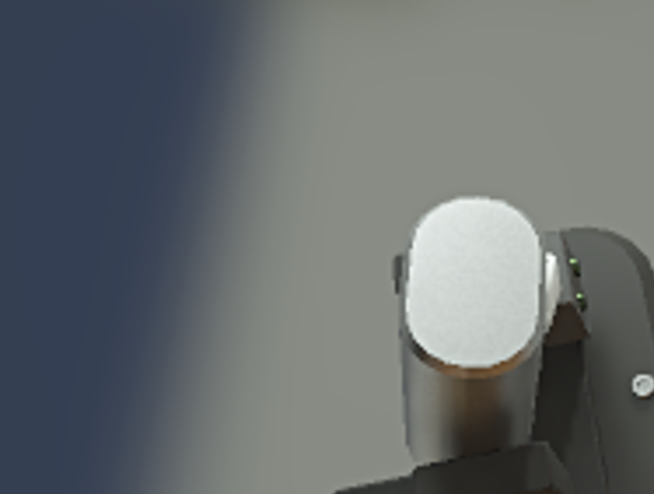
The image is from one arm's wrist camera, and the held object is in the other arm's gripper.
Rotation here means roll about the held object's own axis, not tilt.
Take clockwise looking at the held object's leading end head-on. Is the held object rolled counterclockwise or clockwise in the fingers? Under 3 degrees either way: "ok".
clockwise
